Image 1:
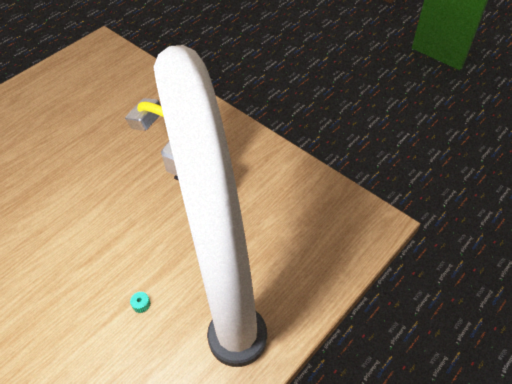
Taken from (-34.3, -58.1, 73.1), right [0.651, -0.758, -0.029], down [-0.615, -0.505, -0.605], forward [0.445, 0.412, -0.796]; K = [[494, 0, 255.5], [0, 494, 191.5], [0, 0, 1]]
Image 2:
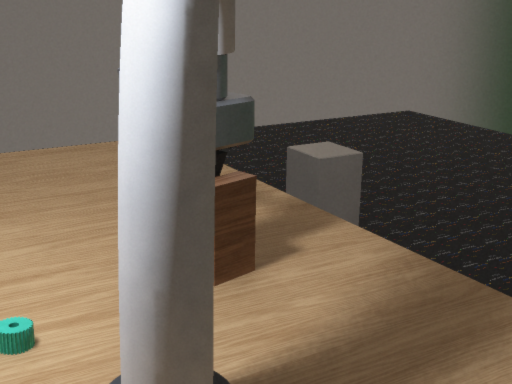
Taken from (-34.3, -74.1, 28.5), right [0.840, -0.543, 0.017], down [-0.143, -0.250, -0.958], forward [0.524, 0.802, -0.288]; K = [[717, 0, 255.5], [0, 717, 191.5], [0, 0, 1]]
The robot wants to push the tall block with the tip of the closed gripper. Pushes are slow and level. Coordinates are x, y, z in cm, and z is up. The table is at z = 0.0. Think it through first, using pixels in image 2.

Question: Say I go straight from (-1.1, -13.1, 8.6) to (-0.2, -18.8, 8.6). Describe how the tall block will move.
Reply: Center of mass: (226, 227)
Path: (200, 182) to (238, 195)
The push is 8.6 cm up, and the edge of the base is 1.2 cm past the center of mass.
Tipping takes table friction over about 0.1, and most tables have more.
Answer: It starts to tip over.
